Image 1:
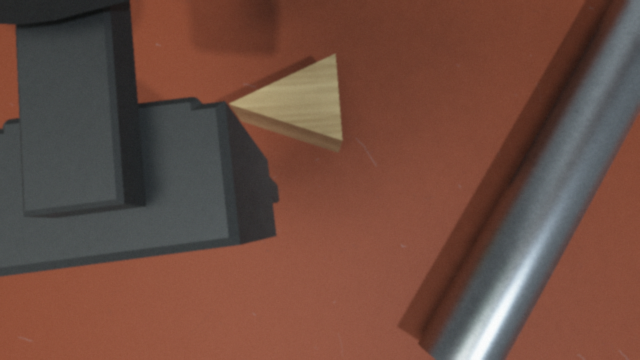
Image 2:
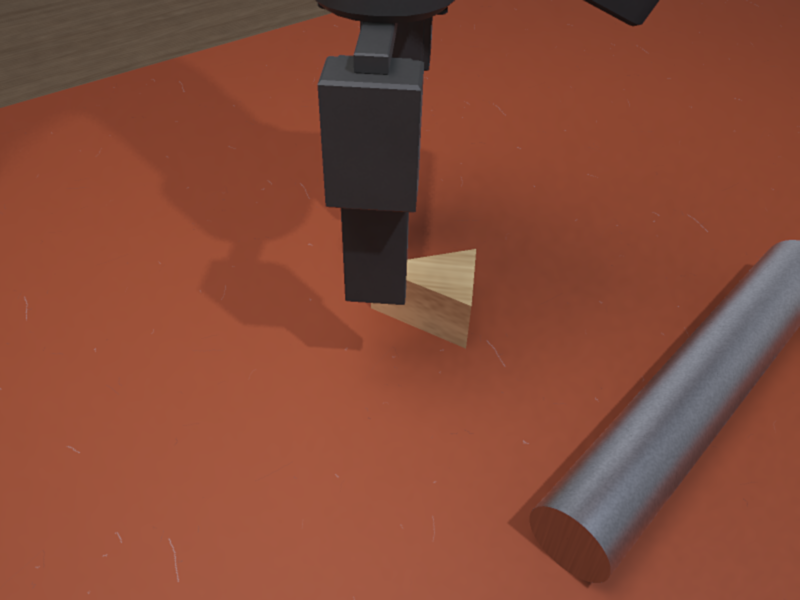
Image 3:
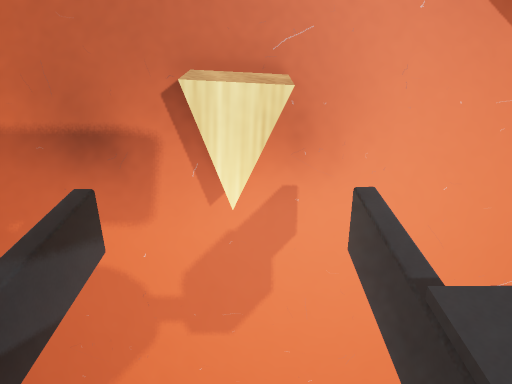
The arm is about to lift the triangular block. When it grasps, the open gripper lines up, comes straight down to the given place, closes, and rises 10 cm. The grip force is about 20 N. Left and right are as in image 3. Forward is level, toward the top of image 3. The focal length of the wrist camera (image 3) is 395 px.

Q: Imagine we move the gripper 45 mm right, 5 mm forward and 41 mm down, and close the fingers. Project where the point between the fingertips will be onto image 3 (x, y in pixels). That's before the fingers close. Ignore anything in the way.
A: (342, 163)

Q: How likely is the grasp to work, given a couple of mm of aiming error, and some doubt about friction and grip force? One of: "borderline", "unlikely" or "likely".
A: unlikely
